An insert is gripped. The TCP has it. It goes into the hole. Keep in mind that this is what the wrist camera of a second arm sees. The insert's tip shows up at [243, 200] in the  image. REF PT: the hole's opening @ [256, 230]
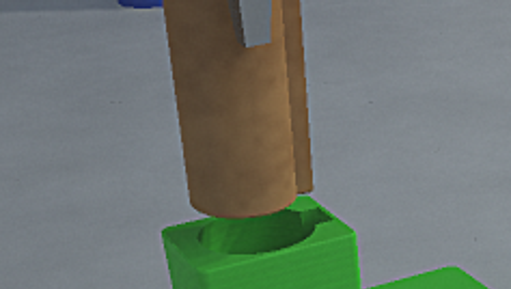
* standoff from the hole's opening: 6.7 mm
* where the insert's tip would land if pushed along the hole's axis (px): [248, 232]
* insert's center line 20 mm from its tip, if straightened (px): [227, 98]
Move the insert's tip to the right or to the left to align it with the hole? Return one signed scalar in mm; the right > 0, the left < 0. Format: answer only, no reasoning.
1.7
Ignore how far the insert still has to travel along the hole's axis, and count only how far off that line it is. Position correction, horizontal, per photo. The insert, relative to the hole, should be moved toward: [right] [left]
Right
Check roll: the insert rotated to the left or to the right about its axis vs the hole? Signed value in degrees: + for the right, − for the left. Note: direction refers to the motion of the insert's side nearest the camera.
-0.3
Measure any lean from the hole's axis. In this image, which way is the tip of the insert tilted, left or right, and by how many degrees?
Left, 2.8 degrees
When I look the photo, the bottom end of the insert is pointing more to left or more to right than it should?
left
